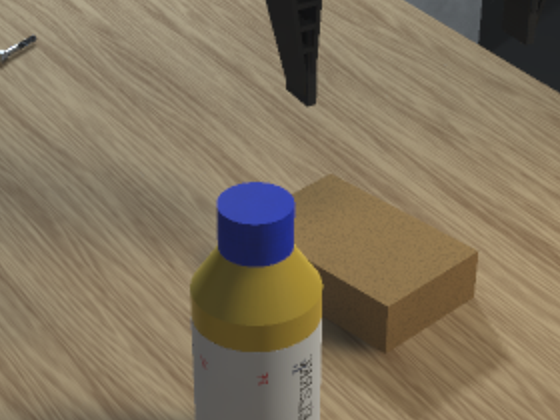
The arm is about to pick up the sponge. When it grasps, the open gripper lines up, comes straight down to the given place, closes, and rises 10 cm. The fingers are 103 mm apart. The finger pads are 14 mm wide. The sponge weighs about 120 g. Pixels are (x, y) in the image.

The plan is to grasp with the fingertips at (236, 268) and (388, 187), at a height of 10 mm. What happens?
It's held firmly, and lifts cleanly.
